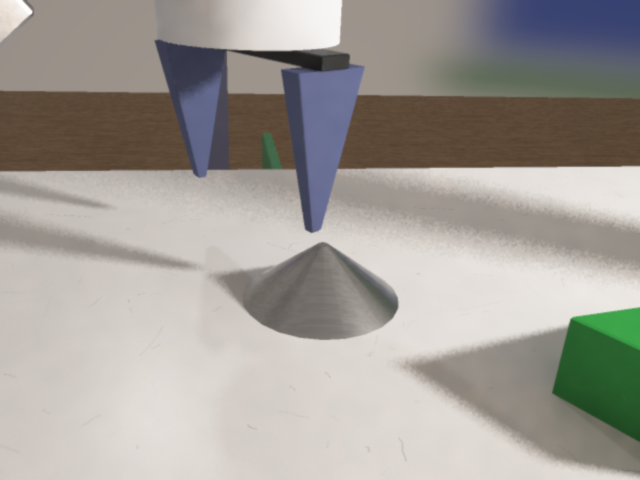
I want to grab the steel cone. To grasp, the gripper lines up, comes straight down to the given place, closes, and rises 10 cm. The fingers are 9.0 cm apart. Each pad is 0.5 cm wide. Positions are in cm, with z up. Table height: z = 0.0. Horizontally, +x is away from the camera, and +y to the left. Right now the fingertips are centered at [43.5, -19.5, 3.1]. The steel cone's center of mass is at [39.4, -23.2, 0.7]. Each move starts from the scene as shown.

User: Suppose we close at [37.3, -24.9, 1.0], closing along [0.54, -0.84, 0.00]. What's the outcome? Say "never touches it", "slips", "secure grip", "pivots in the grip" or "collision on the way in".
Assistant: never touches it

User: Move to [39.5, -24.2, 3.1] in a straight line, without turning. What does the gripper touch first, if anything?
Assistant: Nothing

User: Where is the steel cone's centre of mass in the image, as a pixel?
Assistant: [321, 282]
